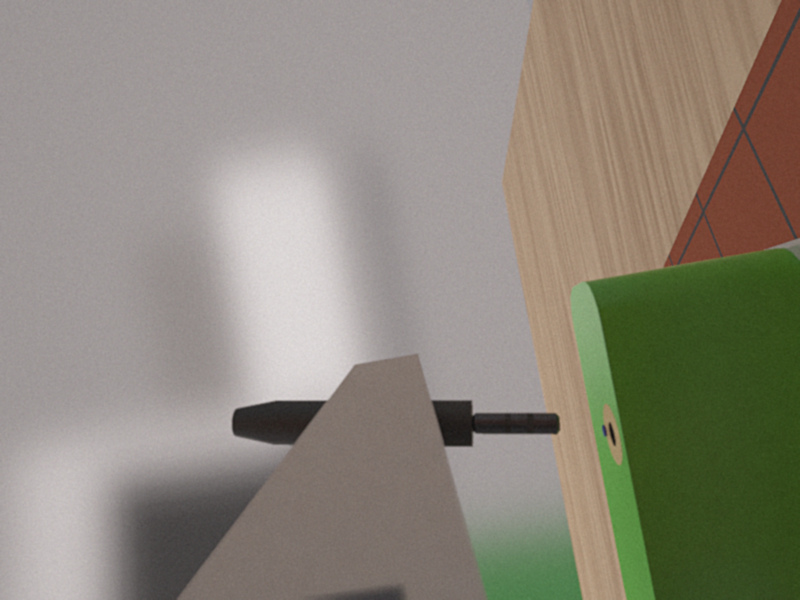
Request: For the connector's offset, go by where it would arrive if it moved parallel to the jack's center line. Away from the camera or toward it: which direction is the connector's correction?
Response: Away from the camera.
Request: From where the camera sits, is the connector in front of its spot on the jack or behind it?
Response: in front
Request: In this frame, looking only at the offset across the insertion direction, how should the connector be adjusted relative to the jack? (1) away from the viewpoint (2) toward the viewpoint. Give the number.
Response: 1
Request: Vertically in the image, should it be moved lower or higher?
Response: Lower
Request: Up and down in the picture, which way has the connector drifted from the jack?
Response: Up
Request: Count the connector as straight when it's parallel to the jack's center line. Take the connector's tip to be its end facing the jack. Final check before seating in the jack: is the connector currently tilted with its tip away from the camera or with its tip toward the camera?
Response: It is tilted with its tip 3° toward the camera.
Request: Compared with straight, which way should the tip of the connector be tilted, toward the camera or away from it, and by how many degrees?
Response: Away from the camera, 3°
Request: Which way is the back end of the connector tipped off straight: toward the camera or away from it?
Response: The back end is tipped away from the camera.
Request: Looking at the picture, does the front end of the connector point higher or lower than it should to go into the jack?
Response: lower
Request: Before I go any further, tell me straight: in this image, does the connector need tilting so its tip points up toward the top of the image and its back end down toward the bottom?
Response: Yes
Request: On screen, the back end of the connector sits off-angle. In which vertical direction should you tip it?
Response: Down
